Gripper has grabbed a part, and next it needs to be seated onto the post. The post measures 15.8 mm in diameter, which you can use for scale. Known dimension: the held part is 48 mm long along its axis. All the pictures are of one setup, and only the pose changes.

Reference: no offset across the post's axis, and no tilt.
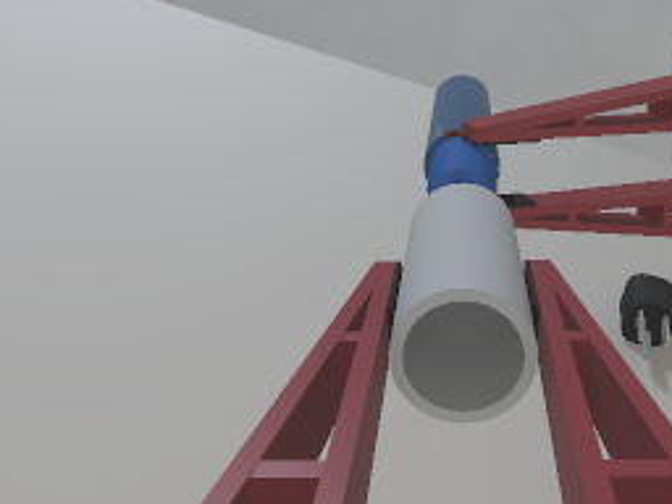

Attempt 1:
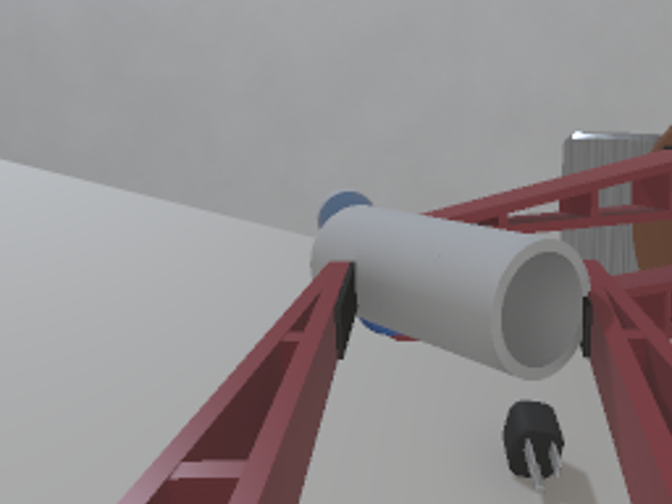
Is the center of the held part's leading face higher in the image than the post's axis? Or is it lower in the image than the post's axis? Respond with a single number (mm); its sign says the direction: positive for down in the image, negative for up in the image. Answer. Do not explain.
-10.2

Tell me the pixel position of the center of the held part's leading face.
[356, 258]

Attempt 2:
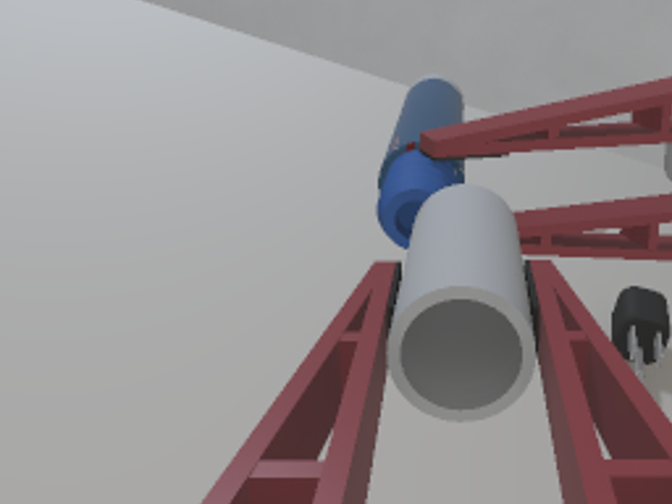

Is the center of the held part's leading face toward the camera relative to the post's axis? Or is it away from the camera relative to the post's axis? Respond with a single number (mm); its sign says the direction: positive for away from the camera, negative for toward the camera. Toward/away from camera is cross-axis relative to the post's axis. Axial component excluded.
1.9

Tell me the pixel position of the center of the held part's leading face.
[465, 233]
